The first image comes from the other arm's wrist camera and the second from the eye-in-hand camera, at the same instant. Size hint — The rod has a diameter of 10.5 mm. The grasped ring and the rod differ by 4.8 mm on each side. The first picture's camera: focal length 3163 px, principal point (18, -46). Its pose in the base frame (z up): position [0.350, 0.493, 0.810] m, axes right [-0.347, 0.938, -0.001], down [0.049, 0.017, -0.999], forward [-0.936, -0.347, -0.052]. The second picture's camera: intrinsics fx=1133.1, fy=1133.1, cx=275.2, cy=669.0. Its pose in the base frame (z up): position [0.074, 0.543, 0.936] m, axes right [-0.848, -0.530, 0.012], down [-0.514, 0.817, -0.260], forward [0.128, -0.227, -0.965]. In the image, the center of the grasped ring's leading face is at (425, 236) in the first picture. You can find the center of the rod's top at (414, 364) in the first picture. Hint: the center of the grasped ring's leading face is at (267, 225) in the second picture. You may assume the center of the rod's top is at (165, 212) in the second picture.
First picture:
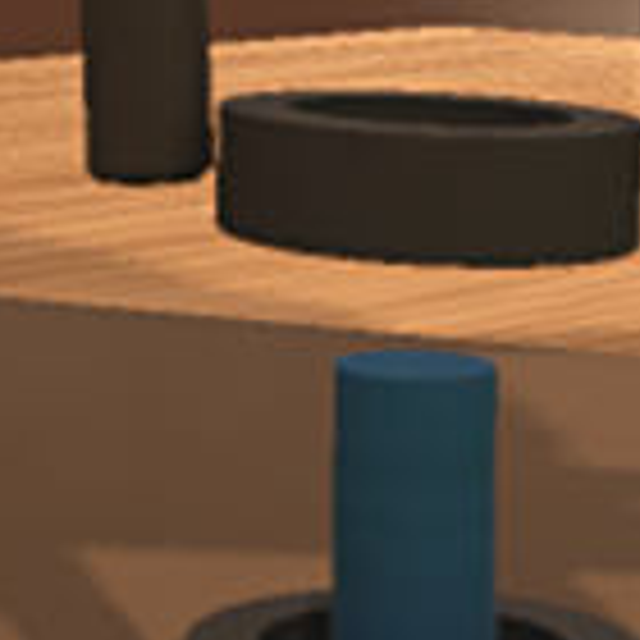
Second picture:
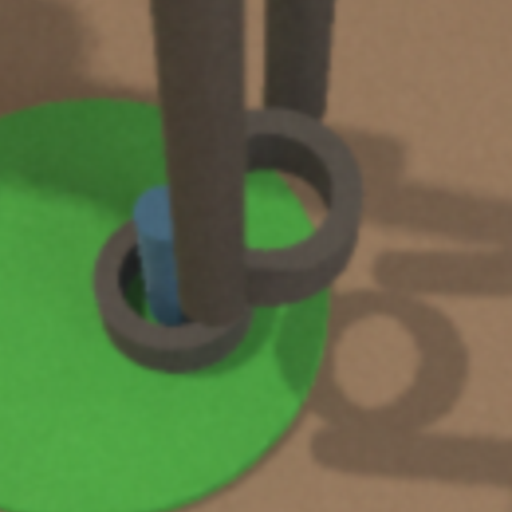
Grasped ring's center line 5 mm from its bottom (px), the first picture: (428, 164)
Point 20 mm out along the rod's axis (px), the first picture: (416, 52)
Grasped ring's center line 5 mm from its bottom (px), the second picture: (267, 206)
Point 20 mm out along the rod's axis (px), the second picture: (154, 125)
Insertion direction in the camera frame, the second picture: [-0.01, 0.26, 0.97]
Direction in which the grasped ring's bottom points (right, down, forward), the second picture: [0.00, 0.23, 0.97]
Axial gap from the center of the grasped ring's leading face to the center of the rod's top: 6 mm
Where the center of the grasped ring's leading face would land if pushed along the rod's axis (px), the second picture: (267, 247)
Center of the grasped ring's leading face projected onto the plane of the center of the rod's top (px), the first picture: (424, 317)
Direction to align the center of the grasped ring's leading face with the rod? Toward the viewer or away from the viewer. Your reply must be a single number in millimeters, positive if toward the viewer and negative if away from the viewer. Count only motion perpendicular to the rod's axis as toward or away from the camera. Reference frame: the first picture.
18
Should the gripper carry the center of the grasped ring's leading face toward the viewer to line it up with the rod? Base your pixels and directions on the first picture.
Yes
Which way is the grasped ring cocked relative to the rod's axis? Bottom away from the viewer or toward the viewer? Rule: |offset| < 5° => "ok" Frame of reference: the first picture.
ok
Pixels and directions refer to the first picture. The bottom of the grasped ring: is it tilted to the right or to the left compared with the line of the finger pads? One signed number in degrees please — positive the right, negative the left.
-4
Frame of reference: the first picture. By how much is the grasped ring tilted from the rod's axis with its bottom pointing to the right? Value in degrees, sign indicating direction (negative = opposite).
-2
